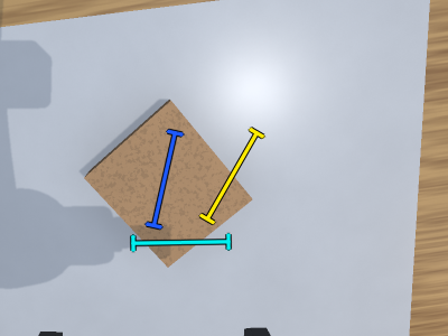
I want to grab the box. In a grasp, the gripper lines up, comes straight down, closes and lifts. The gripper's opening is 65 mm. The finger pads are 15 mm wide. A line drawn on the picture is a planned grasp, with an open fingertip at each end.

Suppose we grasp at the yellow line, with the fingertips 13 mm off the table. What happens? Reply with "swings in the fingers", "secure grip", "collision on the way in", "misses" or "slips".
collision on the way in
